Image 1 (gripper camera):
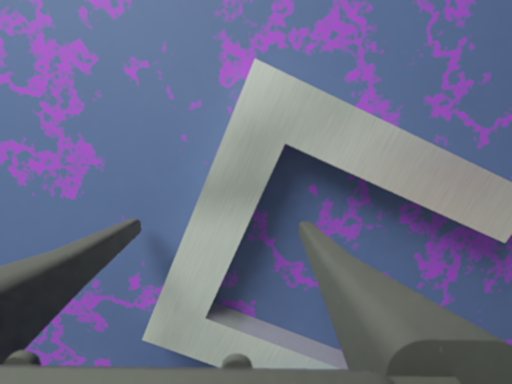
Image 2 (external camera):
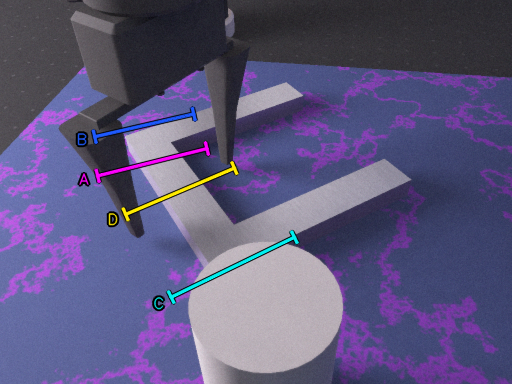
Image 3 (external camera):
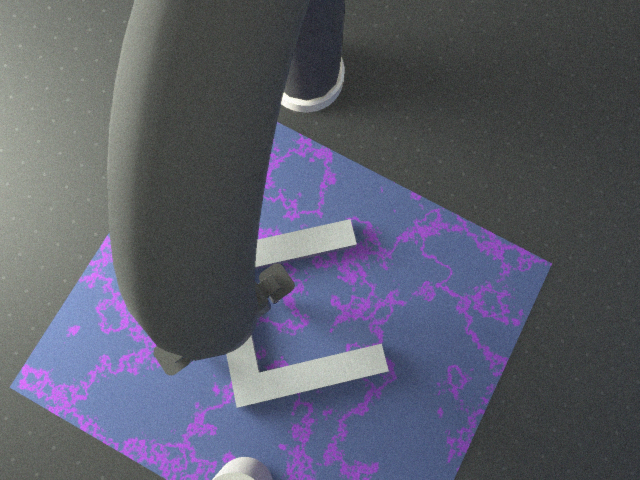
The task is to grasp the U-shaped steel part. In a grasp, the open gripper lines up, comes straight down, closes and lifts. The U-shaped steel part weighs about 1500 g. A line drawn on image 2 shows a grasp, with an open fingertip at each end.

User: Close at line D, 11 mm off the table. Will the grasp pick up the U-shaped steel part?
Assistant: No
